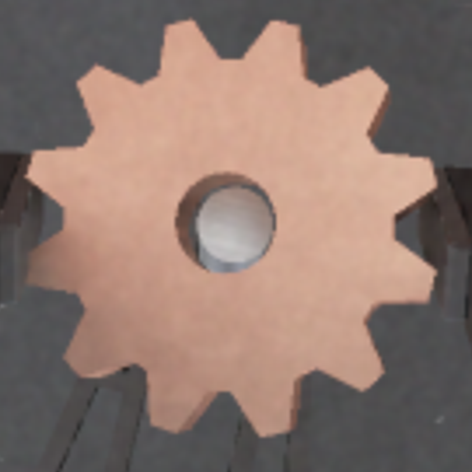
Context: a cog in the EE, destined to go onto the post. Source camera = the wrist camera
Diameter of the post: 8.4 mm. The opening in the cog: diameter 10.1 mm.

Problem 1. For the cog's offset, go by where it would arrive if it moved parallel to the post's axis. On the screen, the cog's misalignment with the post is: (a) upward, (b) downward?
(b) downward
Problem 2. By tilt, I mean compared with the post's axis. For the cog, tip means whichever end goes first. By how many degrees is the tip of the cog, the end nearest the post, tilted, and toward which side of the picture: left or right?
8° to the right
